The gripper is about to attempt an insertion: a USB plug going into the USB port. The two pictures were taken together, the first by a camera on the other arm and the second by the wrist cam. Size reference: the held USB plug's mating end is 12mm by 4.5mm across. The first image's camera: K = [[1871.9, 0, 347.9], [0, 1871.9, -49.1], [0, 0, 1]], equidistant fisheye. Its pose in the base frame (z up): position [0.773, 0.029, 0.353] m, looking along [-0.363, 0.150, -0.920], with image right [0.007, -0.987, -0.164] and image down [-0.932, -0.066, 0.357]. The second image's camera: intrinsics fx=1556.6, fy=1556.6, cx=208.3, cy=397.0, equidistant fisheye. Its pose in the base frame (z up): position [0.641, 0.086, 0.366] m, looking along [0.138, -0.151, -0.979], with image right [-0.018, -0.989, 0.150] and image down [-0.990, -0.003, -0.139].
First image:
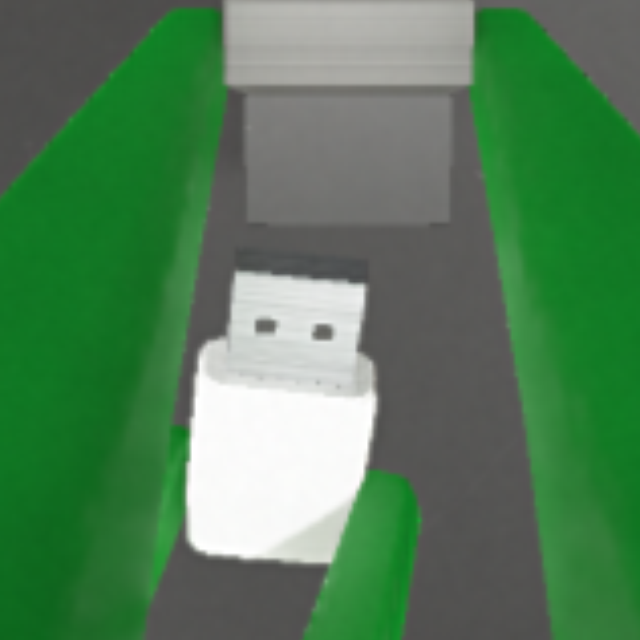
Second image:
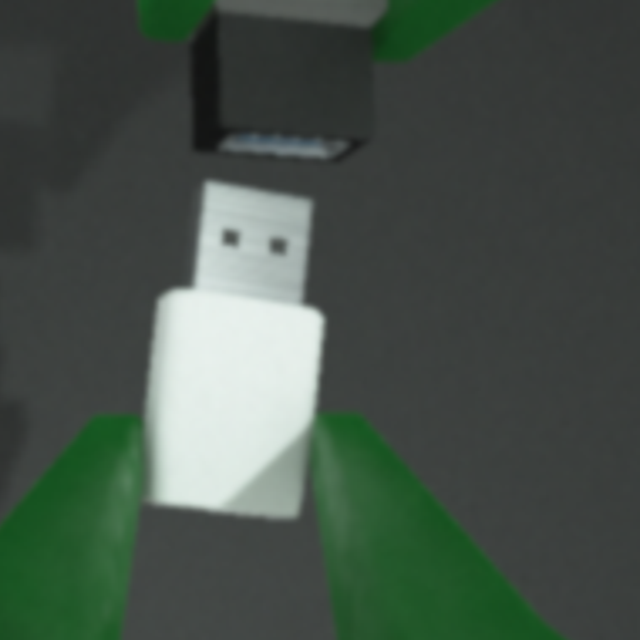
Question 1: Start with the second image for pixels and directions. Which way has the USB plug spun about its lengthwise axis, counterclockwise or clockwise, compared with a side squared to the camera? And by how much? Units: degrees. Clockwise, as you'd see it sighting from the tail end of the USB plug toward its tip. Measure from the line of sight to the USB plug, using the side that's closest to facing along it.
clockwise, 18°
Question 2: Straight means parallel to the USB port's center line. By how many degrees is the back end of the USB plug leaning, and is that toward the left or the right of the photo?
7°, toward the left.
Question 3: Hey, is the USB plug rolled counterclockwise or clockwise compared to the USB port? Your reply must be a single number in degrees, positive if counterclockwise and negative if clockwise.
1
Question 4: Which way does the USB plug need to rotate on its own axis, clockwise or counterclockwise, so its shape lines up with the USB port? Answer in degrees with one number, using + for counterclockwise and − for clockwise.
-1
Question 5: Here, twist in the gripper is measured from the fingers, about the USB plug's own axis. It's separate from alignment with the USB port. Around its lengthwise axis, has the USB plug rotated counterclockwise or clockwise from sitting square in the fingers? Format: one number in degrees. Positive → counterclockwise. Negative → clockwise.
-18
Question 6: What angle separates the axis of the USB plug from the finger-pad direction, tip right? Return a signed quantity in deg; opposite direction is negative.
6
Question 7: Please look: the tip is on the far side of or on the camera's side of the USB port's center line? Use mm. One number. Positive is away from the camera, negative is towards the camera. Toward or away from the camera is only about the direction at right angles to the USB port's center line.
-2.9
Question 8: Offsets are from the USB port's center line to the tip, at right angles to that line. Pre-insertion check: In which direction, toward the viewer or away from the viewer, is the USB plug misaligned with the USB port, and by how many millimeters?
Toward the viewer, 2.9 mm
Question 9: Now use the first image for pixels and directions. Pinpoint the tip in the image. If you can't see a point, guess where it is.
[302, 264]
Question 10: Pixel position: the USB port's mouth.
[348, 199]
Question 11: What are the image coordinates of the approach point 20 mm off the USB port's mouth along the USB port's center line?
[348, 380]
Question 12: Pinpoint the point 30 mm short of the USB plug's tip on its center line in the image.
[271, 507]
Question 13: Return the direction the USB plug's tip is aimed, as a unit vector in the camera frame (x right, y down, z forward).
[0.12, -0.90, -0.42]
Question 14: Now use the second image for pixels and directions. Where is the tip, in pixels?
[253, 193]
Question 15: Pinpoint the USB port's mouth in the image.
[283, 146]
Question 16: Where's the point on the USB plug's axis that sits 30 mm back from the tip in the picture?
[223, 474]
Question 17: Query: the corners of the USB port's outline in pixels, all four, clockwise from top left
[223, 148], [237, 135], [343, 144], [327, 155]
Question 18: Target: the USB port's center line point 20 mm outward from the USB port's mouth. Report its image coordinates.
[289, 326]
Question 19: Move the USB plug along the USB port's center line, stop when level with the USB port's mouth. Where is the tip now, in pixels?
[251, 139]
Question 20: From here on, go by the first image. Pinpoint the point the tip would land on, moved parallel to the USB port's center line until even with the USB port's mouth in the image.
[301, 207]
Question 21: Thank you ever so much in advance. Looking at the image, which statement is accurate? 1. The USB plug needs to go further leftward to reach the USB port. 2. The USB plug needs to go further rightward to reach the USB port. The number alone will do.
2
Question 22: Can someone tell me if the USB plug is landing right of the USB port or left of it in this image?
It's landing left of it.
